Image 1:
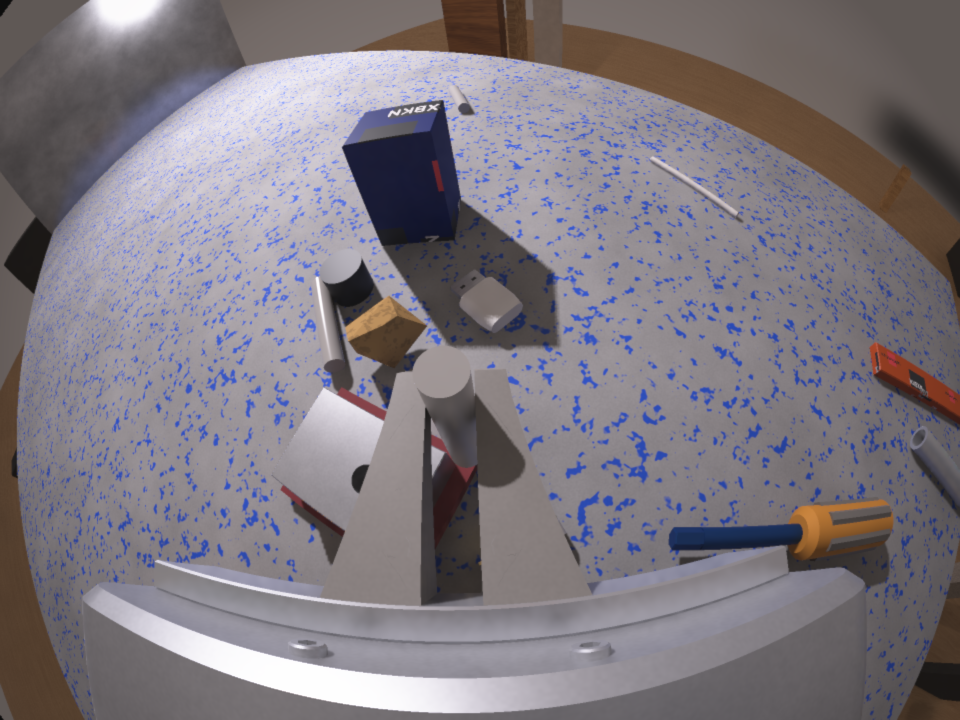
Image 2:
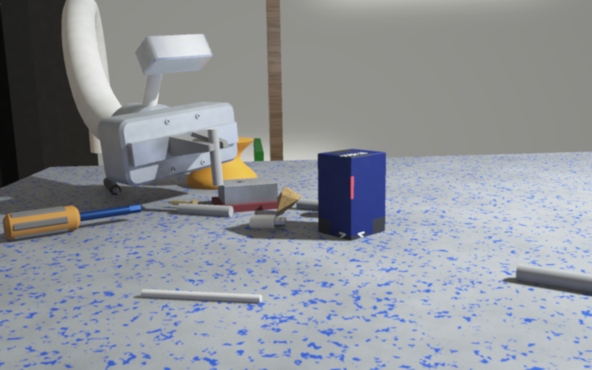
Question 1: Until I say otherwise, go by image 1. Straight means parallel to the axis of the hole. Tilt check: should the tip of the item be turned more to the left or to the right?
right
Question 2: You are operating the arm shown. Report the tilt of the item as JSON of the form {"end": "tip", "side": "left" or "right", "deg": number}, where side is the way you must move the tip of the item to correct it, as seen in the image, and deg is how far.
{"end": "tip", "side": "right", "deg": 3.7}
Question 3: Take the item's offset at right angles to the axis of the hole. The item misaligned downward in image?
No
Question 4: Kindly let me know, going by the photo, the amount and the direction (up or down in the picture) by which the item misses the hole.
Up, 8.5 mm
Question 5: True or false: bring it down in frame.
True
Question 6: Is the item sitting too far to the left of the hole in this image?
No
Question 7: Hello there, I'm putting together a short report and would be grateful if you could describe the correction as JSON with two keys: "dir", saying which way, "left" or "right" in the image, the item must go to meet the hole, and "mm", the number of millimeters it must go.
{"dir": "left", "mm": 31.0}
